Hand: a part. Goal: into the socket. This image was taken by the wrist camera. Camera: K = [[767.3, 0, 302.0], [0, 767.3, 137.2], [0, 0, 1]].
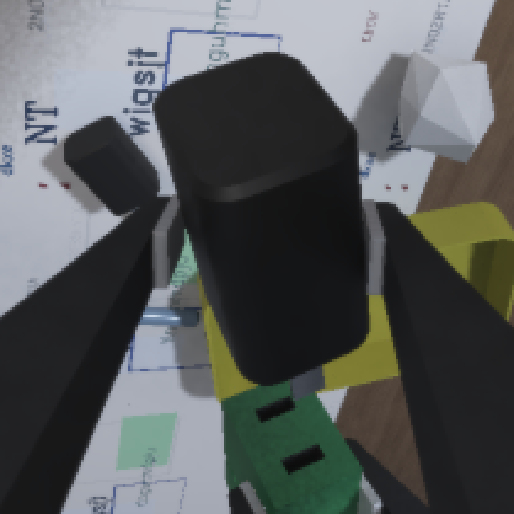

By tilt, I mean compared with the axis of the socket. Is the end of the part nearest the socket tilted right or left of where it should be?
right
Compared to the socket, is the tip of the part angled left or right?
Right.
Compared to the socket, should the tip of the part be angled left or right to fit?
Left.
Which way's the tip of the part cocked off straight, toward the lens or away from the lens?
Away
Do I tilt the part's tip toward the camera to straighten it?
Yes.
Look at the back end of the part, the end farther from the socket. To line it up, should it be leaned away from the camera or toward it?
Away
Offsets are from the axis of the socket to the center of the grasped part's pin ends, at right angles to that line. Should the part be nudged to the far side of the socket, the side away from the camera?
No
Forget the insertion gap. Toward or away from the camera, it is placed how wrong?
Too far away from the camera
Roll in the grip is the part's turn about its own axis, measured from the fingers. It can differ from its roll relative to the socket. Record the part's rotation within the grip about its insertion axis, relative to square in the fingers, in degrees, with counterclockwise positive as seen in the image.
+24°
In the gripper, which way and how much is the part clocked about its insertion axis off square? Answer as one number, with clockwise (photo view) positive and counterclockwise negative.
-24°
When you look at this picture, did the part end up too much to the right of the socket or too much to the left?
right
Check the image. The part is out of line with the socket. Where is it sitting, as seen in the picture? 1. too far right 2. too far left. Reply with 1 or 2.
1
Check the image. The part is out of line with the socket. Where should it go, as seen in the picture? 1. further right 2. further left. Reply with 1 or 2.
2
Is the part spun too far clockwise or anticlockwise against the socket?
clockwise
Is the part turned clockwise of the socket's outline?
Yes.
